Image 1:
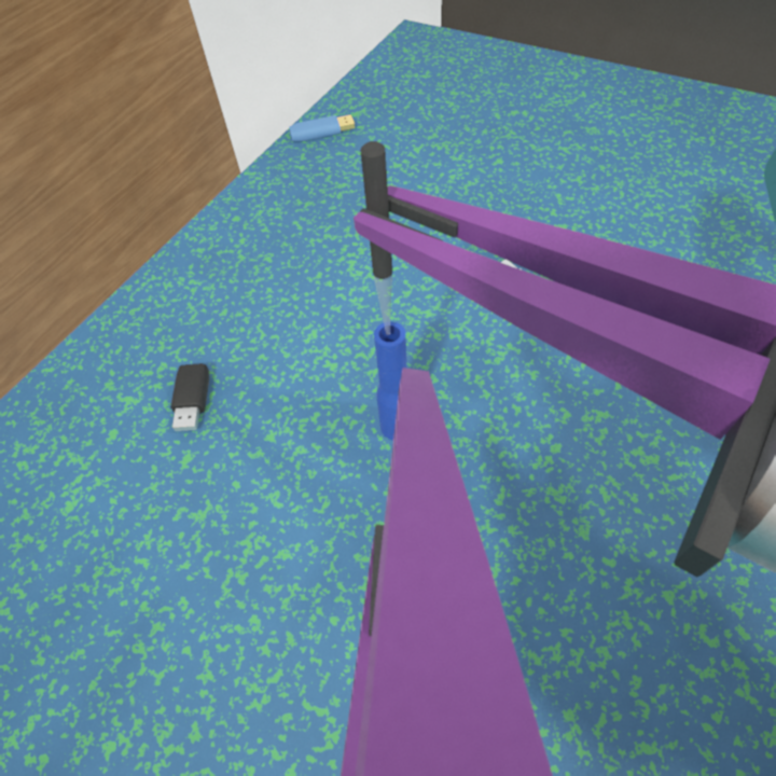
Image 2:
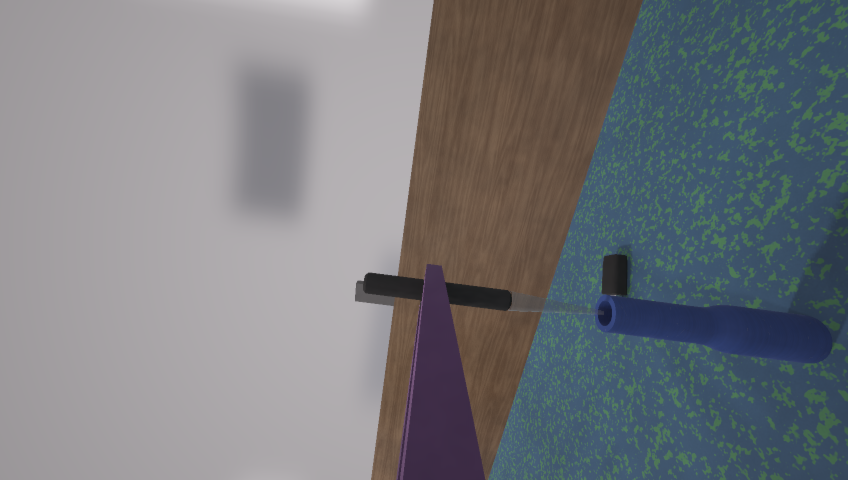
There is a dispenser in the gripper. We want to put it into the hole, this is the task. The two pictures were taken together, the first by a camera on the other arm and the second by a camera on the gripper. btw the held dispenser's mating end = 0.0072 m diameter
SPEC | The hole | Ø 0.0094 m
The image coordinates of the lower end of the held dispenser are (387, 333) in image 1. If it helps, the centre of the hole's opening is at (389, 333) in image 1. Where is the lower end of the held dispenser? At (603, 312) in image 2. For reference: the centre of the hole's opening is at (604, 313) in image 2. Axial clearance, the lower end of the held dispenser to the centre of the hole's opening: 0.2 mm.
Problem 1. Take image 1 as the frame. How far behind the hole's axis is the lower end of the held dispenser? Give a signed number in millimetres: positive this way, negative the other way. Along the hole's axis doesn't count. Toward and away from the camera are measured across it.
0.1
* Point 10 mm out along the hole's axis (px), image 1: (388, 318)
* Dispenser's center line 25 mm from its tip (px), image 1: (384, 293)
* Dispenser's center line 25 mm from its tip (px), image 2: (537, 304)
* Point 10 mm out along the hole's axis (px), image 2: (578, 309)
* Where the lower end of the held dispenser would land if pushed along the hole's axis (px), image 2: (603, 312)
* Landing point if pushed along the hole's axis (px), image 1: (387, 333)
